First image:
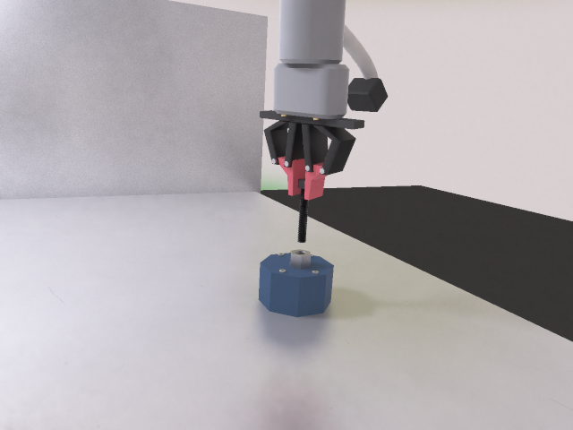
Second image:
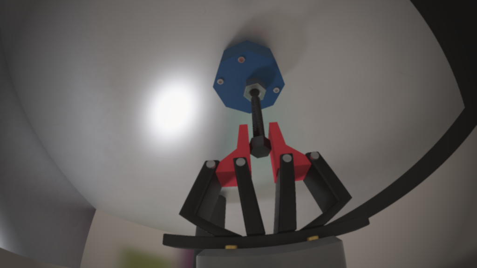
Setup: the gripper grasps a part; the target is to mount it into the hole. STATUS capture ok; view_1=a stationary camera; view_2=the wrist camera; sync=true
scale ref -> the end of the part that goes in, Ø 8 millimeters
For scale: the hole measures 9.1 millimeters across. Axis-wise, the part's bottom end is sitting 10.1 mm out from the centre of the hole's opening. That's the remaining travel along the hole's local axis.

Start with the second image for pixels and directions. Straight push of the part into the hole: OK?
Yes. It's lined up and straight, so slide it straight in.
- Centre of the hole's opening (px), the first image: (300, 252)
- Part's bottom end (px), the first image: (301, 241)
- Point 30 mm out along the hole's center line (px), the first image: (302, 220)
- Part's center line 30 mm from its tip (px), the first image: (303, 209)
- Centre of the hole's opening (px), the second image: (254, 93)
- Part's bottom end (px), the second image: (255, 99)
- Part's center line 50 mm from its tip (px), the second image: (259, 143)
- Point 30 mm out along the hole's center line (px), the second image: (256, 114)
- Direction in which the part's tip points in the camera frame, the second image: [0.02, -0.70, 0.71]
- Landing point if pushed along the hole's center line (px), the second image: (254, 93)
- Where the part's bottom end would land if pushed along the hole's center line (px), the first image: (300, 252)
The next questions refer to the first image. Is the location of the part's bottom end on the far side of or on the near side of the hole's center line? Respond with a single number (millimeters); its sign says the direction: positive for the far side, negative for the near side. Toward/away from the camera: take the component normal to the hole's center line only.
+0.3
